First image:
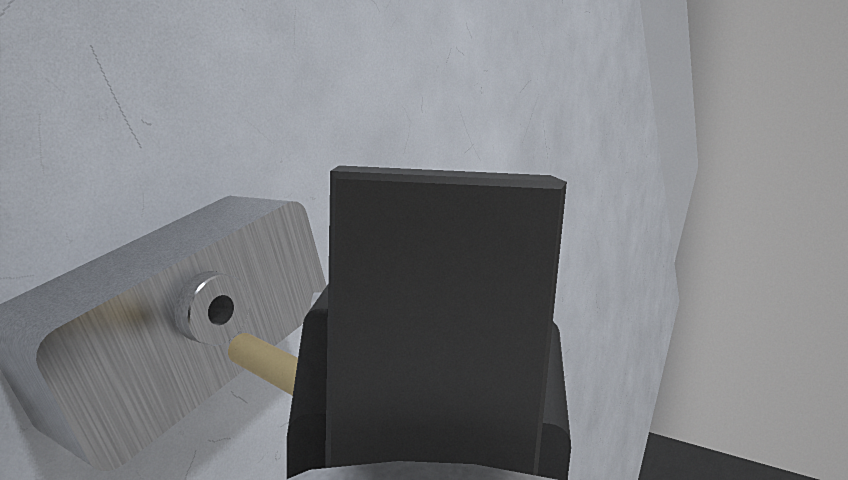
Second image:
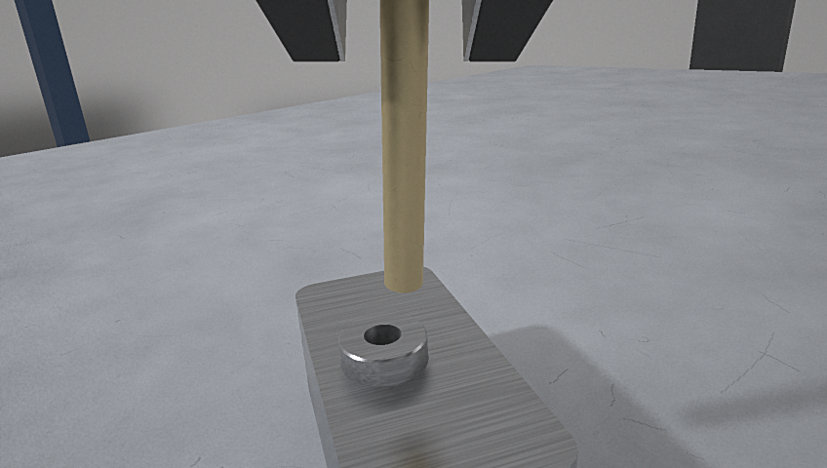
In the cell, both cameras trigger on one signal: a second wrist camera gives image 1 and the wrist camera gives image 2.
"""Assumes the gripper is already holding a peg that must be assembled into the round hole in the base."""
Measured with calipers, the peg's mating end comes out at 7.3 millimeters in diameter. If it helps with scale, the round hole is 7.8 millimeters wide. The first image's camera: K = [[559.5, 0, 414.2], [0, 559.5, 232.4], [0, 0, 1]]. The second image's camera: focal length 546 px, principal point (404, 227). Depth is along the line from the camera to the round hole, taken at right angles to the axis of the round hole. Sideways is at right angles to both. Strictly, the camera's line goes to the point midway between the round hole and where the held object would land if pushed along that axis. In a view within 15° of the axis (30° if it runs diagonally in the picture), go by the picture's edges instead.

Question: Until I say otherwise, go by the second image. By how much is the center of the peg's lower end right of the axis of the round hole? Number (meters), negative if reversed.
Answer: +0.0049
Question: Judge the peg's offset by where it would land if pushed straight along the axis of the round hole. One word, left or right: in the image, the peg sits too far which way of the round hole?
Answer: right
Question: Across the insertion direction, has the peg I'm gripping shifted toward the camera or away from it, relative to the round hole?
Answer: It has shifted toward the camera.
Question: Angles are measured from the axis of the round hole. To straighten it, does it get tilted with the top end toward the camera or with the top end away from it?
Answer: Top away
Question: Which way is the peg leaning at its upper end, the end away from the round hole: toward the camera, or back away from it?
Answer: Toward the camera
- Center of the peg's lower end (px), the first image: (242, 348)
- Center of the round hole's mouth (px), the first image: (221, 310)
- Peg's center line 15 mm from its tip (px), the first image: (280, 368)
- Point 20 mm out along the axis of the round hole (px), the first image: (274, 324)
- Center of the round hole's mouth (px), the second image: (382, 334)
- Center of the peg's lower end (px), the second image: (403, 281)
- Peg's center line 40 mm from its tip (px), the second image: (404, 62)
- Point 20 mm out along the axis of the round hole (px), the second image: (375, 245)
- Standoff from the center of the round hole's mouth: 0.0146 m
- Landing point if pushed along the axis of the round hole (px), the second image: (408, 348)
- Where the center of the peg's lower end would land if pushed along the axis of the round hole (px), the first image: (204, 335)
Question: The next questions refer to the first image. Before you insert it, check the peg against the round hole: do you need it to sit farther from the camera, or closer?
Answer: Farther
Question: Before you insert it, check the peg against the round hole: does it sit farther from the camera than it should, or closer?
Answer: Closer
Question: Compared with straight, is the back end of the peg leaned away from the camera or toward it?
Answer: Toward the camera
